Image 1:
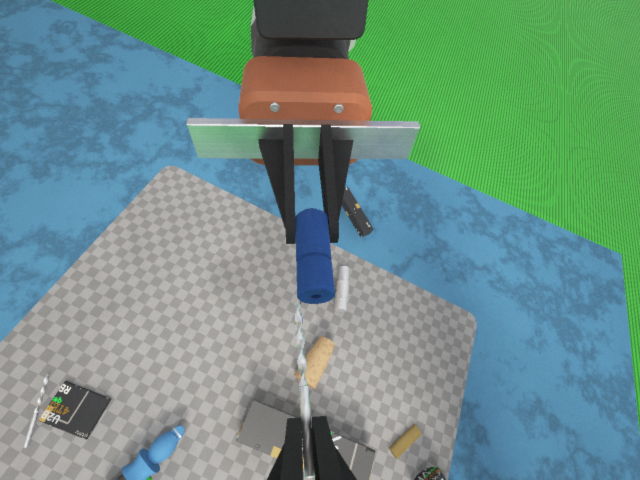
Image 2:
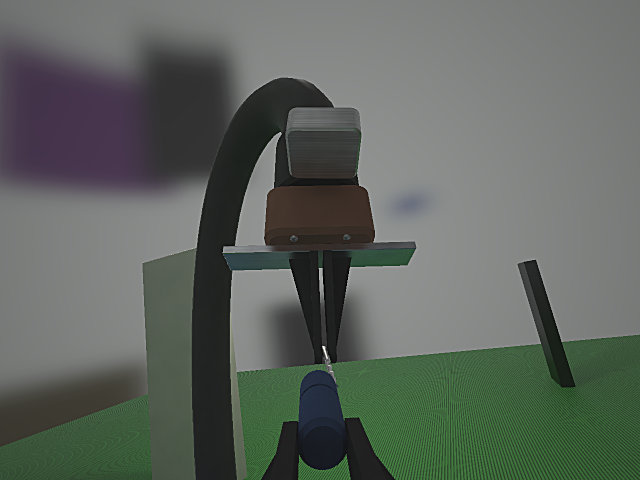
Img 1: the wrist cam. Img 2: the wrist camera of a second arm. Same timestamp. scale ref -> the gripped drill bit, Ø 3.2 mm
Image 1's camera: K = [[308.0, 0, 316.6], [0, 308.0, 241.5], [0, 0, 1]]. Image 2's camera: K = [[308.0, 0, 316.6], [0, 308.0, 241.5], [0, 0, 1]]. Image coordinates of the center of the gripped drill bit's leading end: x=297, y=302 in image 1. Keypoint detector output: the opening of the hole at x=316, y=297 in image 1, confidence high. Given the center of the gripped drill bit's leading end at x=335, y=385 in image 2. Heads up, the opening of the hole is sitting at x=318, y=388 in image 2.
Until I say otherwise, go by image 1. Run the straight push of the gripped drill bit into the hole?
Not yet. Tilt the gripped drill bit's tail end 2° left, pivoting on its leading end. Move the gripped drill bit 7 mm right. Then slide it straight in.
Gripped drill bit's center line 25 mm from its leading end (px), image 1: x=302, y=369
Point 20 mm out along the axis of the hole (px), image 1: x=319, y=348
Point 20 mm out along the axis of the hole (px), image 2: x=316, y=370
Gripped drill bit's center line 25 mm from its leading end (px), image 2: x=328, y=365
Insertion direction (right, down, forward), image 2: [0.03, -0.06, -1.00]
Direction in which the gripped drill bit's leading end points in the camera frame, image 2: [0.07, -0.06, -1.00]
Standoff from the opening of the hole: 2 mm
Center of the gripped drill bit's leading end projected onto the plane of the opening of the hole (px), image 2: x=335, y=387
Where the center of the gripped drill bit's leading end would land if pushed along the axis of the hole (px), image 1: x=297, y=297
